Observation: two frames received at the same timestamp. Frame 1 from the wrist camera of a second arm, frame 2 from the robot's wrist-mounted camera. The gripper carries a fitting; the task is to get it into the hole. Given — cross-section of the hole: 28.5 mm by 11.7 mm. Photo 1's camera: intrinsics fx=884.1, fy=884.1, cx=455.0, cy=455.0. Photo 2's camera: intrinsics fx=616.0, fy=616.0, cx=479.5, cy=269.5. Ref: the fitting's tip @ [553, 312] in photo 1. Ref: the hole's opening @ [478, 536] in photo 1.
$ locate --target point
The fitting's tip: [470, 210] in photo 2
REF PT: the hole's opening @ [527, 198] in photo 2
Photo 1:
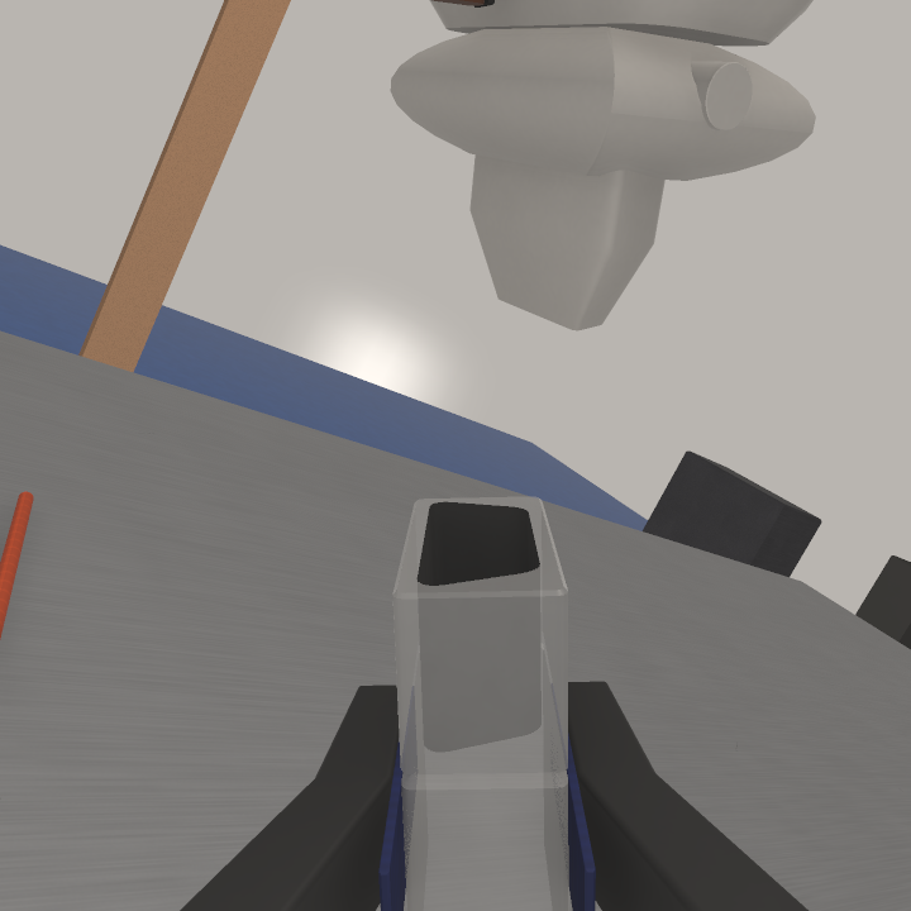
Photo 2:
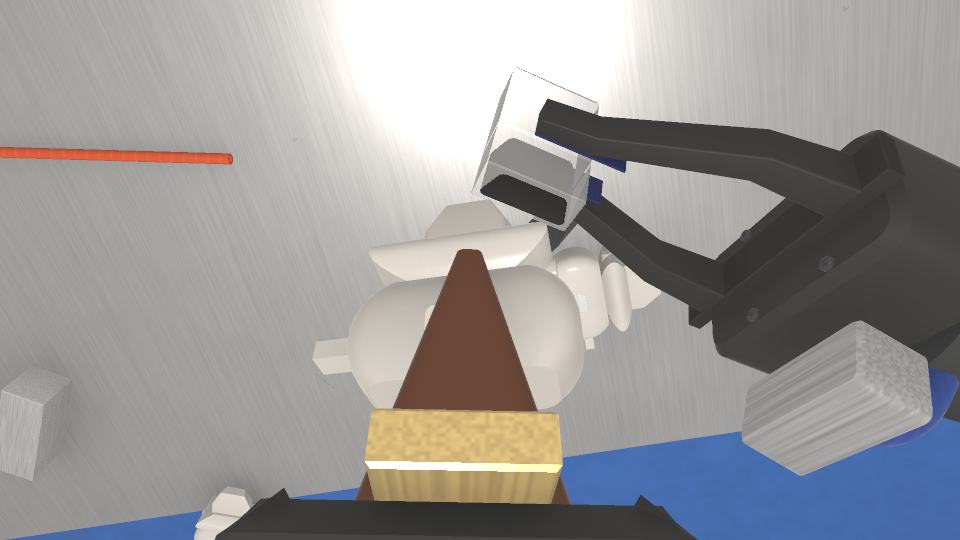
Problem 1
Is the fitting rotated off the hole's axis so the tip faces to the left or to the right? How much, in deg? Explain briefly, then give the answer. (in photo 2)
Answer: Tip at [470, 210]
10 mm back along its center line: [469, 237]
If it were straight, that would be at [461, 238]
The difference has a component of 7.1 px to the right
At about 3.88 px/mm, that's 7.1 / 3.88 = 1.8 mm
Its tail end leans asin(1.8 / 10) = 10° that way, so its tip points to the left
=> left, 10°
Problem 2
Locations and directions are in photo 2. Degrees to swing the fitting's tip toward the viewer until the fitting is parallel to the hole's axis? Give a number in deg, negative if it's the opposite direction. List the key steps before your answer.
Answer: Tip at [470, 210]
10 mm back along its center line: [469, 237]
If it were straight, that would be at [461, 238]
The difference has a component of 2.2 px toward the viewer
At about 2.49 px/mm, that's 2.2 / 2.49 = 0.9 mm
Its tail end leans asin(0.9 / 10) = 5° that way, so its tip points away from the viewer
=> 5
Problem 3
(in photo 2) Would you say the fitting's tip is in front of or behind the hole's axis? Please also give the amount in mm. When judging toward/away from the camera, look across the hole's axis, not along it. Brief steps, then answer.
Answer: Photo 2: tip at [470, 210], hole at [527, 198]
Photo 1: tip at [553, 312], hole at [478, 536]
Let g be the gap along the axis, d the offset away from photo 2's camera, and s the offset to the right in photo 2
s ≈ -15.1 mm
In photo 2 it looks 6.3 mm out along the axis: 0.71 g + 0.7 d + 0.04 s = 6.3
In photo 1 it looks 26.5 mm out along the axis: 0.95 g - 0.06 d - 0.3 s = 26.5
Solving: g = 22.3 mm, d = -12.8 mm
=> in front, 12.8 mm
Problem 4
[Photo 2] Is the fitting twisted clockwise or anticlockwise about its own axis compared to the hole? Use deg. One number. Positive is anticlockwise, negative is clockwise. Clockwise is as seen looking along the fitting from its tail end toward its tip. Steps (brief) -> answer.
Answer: Across its tip, its midline runs from [441, 214] to [498, 206]
Matched to the hole, that would run from [442, 203] to [497, 217]
So it's rolled about 32° anticlockwise
=> 32
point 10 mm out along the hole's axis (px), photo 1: [476, 444]
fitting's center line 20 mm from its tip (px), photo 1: [577, 135]
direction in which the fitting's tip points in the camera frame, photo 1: [-0.09, 0.92, 0.37]
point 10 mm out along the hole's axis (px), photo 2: [522, 222]
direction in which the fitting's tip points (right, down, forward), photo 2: [0.01, -0.75, 0.67]
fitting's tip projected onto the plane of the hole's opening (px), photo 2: [486, 155]
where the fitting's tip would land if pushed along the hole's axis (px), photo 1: [553, 493]
